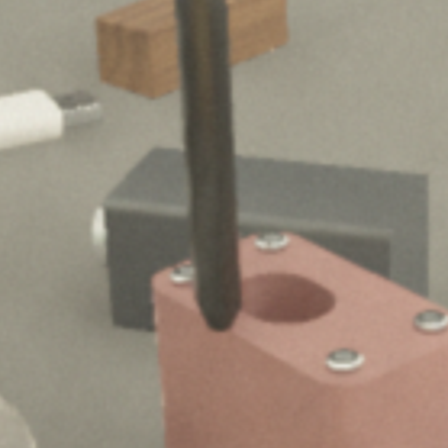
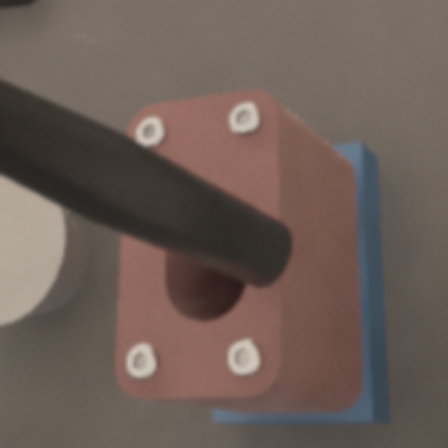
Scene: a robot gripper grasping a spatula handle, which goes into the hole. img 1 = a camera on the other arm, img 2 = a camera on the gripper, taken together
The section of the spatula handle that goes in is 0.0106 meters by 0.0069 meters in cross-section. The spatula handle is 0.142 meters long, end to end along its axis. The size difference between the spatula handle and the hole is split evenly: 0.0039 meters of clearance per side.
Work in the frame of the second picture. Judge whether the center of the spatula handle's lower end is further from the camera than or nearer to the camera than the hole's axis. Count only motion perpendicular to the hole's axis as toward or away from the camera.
nearer
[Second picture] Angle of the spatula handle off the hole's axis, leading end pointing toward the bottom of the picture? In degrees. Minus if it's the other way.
0
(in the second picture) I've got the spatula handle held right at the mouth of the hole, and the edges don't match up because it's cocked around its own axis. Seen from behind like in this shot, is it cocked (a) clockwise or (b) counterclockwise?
a
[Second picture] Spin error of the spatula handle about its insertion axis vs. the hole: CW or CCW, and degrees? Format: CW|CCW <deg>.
CW 26
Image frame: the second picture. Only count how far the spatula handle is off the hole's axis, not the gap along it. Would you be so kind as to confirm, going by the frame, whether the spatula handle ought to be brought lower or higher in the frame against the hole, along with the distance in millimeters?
Lower, 5 mm
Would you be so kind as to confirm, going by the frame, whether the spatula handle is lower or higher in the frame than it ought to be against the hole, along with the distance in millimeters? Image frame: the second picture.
Higher, 5 mm
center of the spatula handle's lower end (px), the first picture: (218, 321)
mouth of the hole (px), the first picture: (281, 297)
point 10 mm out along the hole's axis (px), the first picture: (279, 240)
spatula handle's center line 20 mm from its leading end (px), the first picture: (212, 203)
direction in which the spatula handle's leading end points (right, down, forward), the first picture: [0.04, 0.85, 0.52]
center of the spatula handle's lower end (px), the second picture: (277, 258)
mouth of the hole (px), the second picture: (206, 262)
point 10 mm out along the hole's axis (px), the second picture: (176, 250)
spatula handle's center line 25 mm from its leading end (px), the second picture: (204, 223)
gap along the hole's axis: 0 mm
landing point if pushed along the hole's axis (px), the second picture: (277, 258)
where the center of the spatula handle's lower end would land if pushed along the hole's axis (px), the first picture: (219, 322)
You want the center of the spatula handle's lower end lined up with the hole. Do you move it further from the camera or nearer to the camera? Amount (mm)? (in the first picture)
7 mm further
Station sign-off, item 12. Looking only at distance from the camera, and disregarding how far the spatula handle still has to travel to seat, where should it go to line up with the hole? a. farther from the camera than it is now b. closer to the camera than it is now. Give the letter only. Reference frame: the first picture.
a
